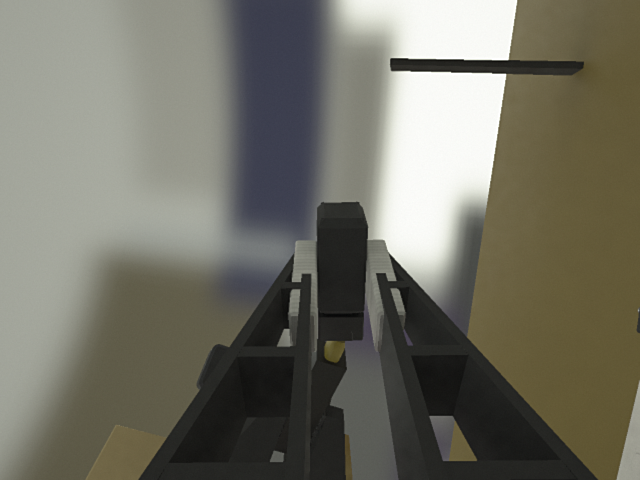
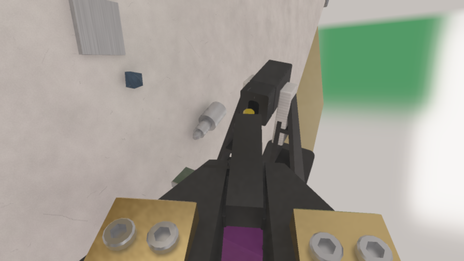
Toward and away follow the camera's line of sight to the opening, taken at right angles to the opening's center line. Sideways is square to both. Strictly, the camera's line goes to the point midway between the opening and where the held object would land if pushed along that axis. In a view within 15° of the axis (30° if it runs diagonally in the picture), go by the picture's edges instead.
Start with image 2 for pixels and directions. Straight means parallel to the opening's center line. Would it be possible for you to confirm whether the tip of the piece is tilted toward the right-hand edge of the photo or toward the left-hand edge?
It is tilted toward the left-hand edge.
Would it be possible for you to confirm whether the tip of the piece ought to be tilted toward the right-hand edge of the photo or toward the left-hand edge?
It ought to be tilted toward the right-hand edge.
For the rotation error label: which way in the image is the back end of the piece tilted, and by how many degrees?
Right, 20°
